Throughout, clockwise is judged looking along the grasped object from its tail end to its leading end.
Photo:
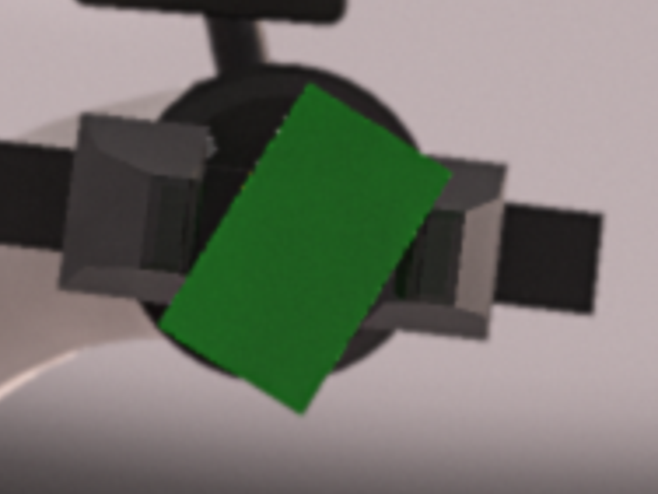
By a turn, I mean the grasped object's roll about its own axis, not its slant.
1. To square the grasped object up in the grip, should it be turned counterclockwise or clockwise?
Clockwise
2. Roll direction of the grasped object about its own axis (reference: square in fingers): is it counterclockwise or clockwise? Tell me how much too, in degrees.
Counterclockwise, 25 deg
